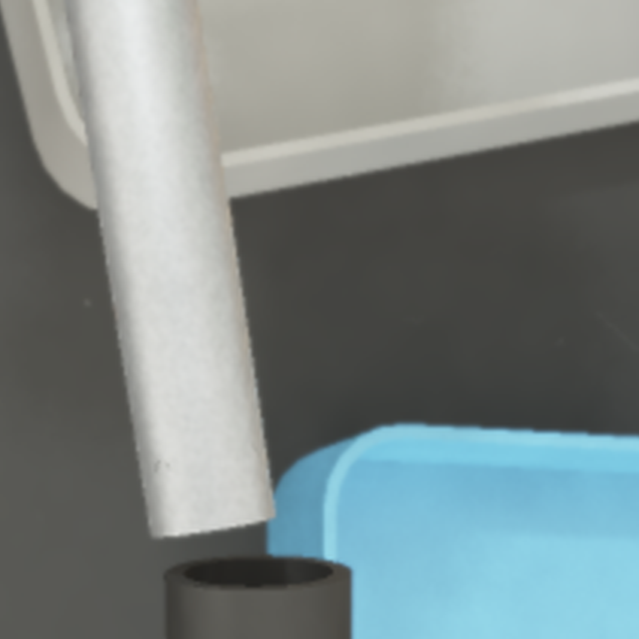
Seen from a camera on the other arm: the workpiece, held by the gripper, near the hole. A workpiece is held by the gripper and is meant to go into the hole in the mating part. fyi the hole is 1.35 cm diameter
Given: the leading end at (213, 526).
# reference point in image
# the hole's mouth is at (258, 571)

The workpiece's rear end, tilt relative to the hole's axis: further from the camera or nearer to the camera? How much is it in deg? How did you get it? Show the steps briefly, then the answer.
If it were straight, the workpiece would be seen about 81° from end-on
It's seen about 87° from end-on
Its rear end leans 87 - 81 = 6° further from the camera, so its leading end points nearer to the camera
Answer: Further, 6 deg
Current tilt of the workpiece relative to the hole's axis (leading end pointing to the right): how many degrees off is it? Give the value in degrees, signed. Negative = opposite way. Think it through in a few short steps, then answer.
Leading end at (213, 526)
30 mm back along its center line: (159, 181)
If it were straight, that would be at (207, 171)
The difference has a component of 49.3 px to the left
At about 11.79 px/mm, that's 49.3 / 11.79 = 4.2 mm
Its rear end leans asin(4.2 / 30) = 8° that way, so its leading end points to the right
Answer: 8
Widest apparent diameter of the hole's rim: 149 px
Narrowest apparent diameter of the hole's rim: 28 px
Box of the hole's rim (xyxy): [183, 558, 332, 586]
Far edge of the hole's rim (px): (256, 558)
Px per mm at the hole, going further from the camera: 2.1
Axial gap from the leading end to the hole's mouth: 4.3 mm
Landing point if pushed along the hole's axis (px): (214, 574)
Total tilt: 10 deg
